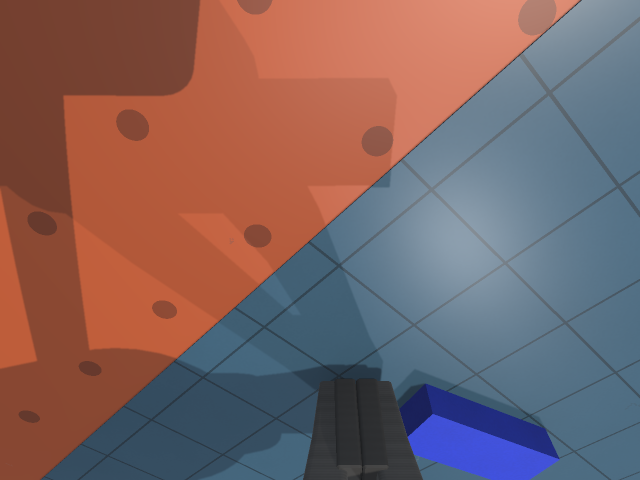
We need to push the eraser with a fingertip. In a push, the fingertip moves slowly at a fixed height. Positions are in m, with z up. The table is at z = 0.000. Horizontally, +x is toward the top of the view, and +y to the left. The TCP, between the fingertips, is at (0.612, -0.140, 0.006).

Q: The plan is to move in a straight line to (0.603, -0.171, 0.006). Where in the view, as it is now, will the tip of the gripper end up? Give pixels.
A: (450, 415)

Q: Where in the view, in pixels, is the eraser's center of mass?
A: (473, 438)

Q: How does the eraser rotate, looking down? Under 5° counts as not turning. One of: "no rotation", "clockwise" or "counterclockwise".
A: clockwise

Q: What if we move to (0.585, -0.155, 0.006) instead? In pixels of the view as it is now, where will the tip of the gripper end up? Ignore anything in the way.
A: (394, 446)
